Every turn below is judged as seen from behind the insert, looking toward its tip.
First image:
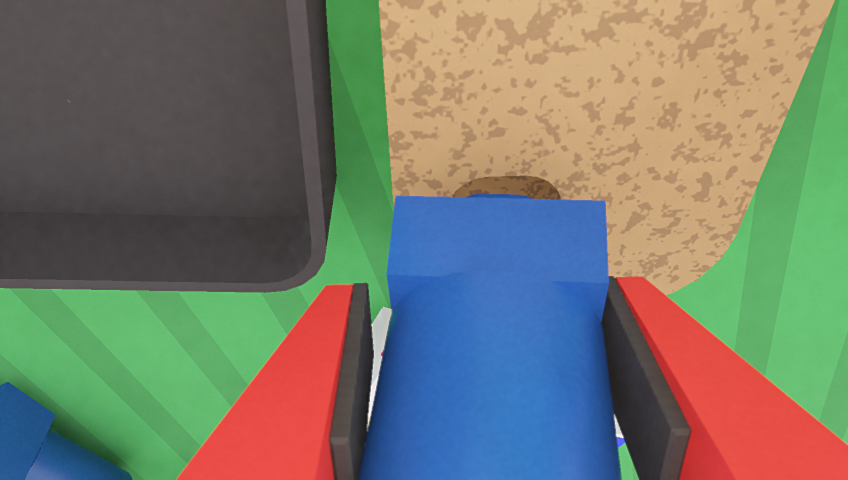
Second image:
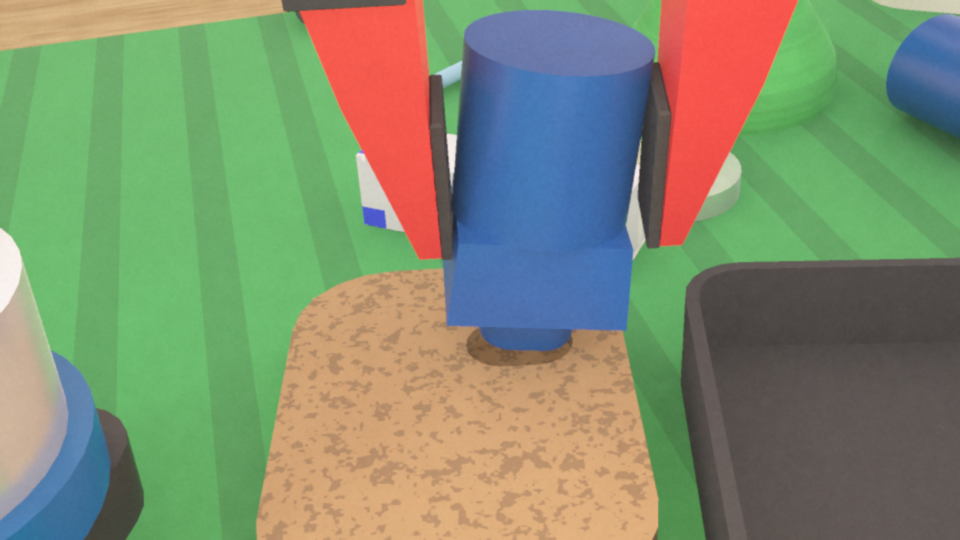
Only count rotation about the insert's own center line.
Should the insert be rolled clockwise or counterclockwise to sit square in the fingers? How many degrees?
2° clockwise

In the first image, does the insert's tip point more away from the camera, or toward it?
Away
